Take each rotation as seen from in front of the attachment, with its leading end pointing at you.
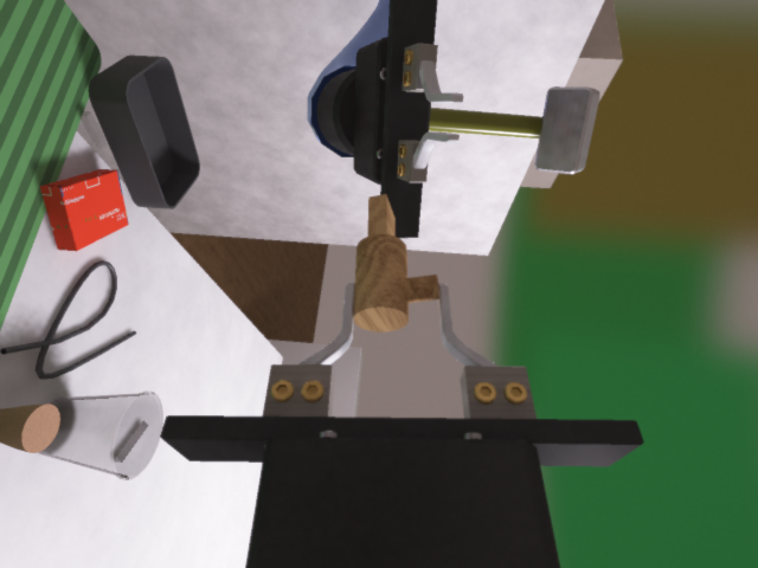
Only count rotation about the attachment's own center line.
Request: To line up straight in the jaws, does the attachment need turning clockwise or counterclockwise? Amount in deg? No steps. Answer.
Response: counterclockwise, 14°
